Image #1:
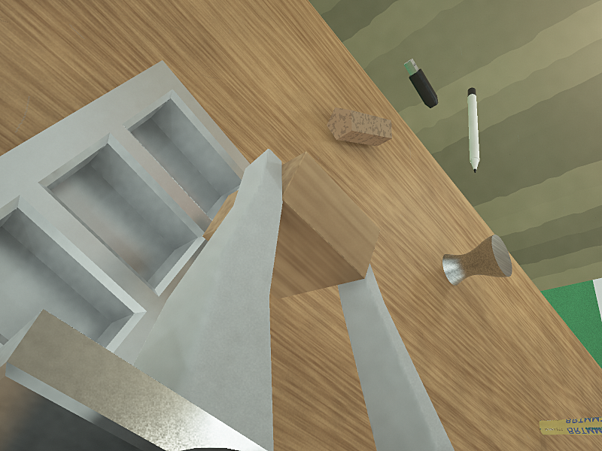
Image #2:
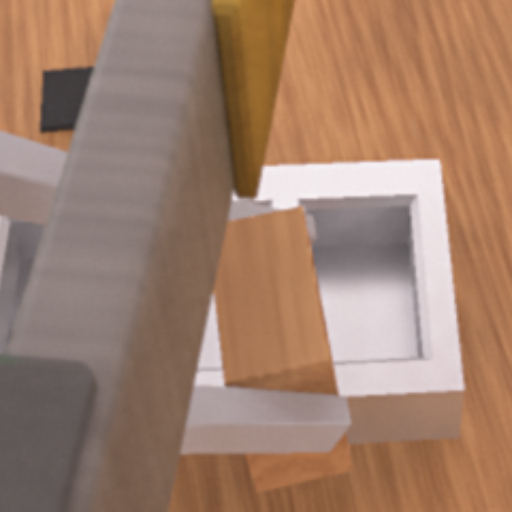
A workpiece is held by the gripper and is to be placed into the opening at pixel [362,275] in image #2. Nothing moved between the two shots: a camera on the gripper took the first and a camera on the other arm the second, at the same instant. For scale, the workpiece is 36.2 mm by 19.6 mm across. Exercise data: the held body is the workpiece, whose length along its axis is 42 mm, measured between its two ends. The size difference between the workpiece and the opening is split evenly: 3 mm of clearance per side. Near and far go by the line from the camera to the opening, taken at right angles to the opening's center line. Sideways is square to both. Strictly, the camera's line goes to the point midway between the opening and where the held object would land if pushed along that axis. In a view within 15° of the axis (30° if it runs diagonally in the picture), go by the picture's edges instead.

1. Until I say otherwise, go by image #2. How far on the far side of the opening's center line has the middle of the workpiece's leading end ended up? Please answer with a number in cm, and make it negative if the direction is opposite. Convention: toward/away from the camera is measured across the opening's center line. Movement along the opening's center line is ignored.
-3.7

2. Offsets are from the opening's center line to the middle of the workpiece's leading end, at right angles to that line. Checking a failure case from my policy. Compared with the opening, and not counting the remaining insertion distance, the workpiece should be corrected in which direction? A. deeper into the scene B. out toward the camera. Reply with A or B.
A

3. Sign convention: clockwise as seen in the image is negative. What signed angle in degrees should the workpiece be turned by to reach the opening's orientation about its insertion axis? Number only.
-7.4

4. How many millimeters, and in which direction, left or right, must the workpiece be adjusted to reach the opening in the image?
16 mm, right

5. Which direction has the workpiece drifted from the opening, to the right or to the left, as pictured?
It has drifted to the left.
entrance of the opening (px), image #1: (194, 156)
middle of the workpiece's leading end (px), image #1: (252, 247)
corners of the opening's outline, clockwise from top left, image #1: (130, 126), (173, 95), (246, 180), (215, 218)
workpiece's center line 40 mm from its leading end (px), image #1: (332, 216)
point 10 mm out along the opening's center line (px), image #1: (209, 144)
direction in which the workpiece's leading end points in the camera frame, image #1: [-0.66, 0.26, 0.70]
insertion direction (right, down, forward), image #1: [-0.70, 0.32, 0.63]
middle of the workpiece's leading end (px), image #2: (293, 402)
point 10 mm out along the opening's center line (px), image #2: (362, 250)
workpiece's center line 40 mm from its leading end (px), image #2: (266, 294)
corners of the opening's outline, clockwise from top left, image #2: (306, 204), (410, 200), (423, 352), (308, 358)
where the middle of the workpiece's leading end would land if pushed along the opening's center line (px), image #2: (294, 422)
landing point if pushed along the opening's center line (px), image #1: (238, 254)
